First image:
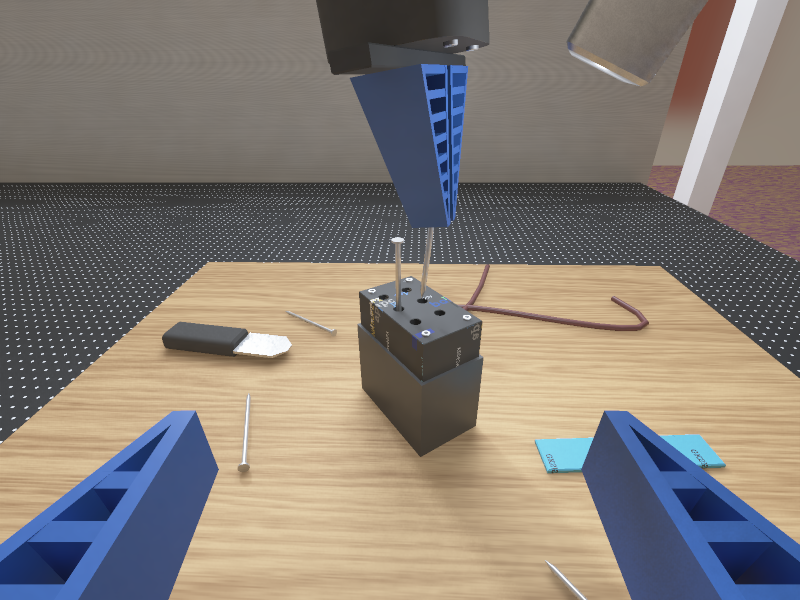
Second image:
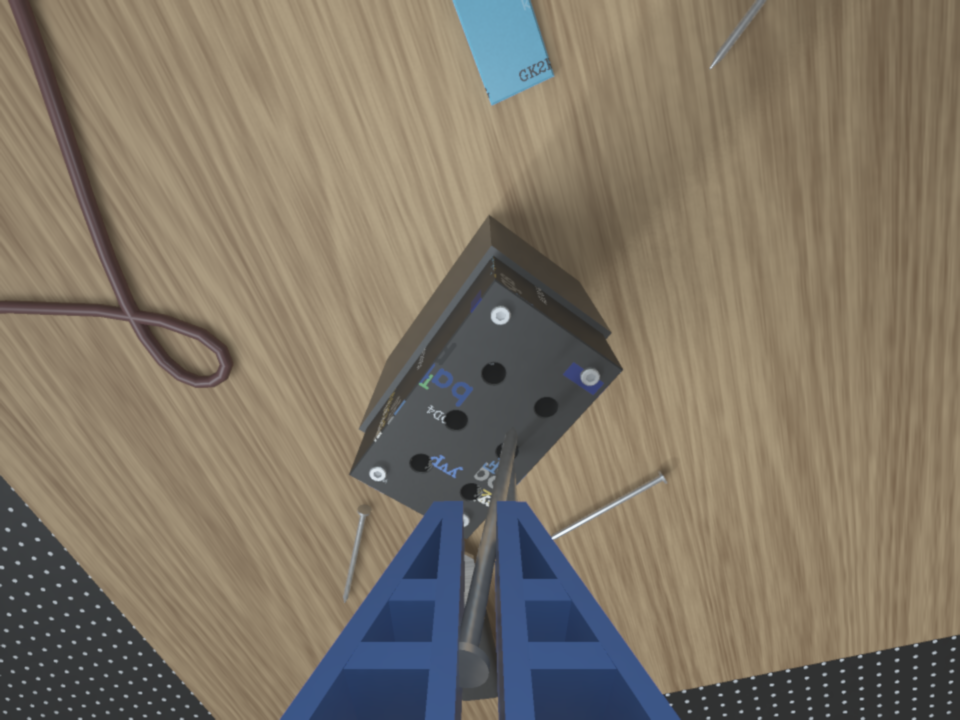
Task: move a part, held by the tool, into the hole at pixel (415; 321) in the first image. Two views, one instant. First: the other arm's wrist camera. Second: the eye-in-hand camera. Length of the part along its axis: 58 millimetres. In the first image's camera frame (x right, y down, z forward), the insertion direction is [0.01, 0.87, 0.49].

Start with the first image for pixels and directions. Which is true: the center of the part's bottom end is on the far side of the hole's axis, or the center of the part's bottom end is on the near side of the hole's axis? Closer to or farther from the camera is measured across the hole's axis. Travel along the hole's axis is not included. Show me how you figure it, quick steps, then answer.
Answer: The first image: leading end at [421, 297], hole at [415, 321]
The second image: leading end at [513, 427], hole at [546, 407]
Let g be the gap along the axis, d the offset away from the first image's camera, and s the offset to the right in the first image
s ≈ 3.0 mm
In the first image it looks 12.0 mm out along the axis: 0.84 g + 0.53 d = 12.0
In the second image it looks -8.0 mm across the axis (right is positive): -1.0 d - 0.07 s = -8.0
Solving: g = 9.4 mm, d = 7.8 mm
So: Far side
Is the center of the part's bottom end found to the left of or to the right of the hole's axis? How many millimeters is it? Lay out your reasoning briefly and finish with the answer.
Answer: Leading end at [421, 297], hole at [415, 321]
Gap along the axis ≈ 9.3 mm
Pushed straight in, it lands at [421, 313]
Its miss has a component of 6.0 px right
Scale that way ≈ 1.99 px/mm
Offset = 6.0 / 1.99 = 3.0 mm
So: Right, 3.0 mm
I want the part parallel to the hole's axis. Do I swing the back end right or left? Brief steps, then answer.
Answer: Leading end at [421, 297]
30 mm back along its center line: [429, 238]
If it were straight, that would be at [422, 240]
The difference has a component of 7.0 px right
At about 2.15 px/mm, that's 7.0 / 2.15 = 3.3 mm
Its back end leans asin(3.3 / 30) = 6° that way, so its leading end points left
So: Left
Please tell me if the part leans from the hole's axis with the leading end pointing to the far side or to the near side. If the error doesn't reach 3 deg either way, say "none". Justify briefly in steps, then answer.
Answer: If it were straight, the part would be seen about 61° from end-on
It's seen about 69° from end-on
Its back end leans 69 - 61 = 8° to the far side, so its leading end points to the near side
So: Near side
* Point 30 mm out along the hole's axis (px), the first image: [415, 266]
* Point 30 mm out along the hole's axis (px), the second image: [565, 490]
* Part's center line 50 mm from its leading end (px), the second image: [474, 612]
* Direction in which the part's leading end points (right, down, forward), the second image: [0.16, -0.35, 0.92]
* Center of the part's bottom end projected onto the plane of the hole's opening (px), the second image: [511, 406]
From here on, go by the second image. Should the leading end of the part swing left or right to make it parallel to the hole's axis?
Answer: Left
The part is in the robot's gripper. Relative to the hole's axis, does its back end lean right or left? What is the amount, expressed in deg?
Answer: Left, 8 deg
